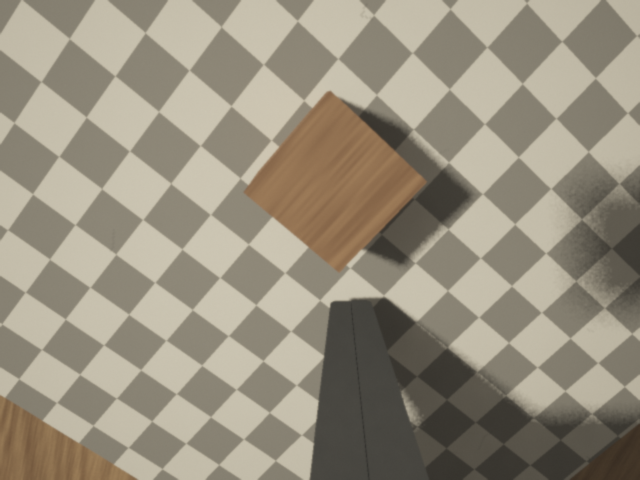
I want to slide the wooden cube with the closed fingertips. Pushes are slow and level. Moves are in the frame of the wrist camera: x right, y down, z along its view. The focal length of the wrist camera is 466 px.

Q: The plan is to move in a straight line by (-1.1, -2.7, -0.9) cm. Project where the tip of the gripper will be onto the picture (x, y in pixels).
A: (312, 209)

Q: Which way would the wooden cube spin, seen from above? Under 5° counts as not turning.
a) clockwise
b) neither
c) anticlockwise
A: a
